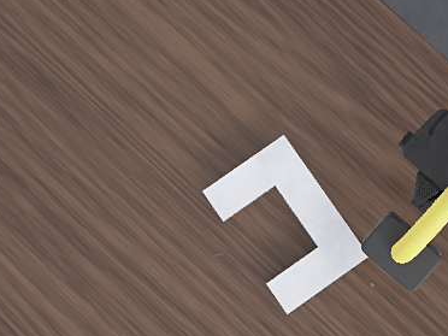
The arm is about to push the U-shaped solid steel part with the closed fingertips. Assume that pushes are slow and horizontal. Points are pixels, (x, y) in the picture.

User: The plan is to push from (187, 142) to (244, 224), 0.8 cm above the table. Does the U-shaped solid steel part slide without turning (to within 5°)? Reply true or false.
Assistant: false
